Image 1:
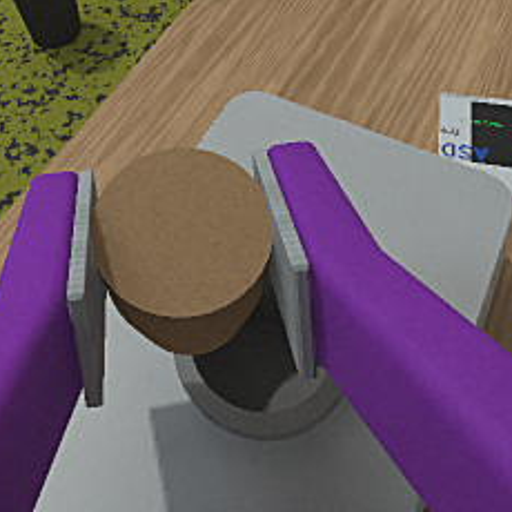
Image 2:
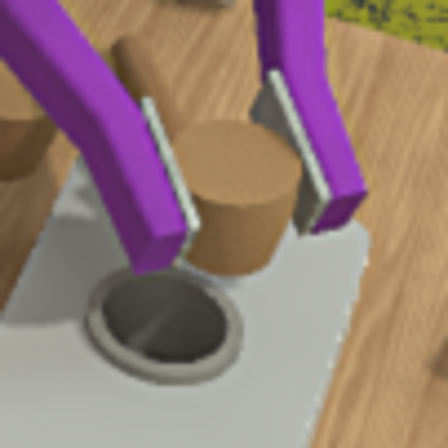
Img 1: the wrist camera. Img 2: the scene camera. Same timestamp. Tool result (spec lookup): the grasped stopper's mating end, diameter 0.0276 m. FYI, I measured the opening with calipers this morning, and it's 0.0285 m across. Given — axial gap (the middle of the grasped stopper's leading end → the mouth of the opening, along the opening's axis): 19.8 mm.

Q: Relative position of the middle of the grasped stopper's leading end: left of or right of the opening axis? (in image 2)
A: Right
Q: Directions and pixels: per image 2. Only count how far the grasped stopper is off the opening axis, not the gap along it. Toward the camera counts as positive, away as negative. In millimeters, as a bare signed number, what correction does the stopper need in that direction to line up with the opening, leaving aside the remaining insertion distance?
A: 6.4
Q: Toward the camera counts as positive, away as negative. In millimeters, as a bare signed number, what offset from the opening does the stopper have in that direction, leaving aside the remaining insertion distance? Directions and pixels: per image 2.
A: -6.4
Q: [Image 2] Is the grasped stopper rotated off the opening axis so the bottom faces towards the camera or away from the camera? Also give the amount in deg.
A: Towards, 1°
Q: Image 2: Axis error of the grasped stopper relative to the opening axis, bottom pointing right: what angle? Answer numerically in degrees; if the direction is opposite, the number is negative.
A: +5
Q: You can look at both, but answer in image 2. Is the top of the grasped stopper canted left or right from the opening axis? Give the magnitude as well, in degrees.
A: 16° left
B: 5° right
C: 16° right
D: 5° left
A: D
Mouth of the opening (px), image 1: [260, 333]
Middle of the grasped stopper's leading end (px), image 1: [189, 293]
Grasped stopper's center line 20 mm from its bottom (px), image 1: [182, 237]
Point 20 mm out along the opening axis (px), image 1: [252, 281]
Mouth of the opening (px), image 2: [165, 318]
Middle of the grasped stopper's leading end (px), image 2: [226, 245]
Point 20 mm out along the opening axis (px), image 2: [178, 253]
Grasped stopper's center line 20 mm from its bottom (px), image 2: [232, 176]
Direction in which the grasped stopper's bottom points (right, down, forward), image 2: [0.01, 0.84, 0.54]
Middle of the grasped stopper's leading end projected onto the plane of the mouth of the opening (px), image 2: [212, 310]
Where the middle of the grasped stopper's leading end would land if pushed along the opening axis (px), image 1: [202, 344]
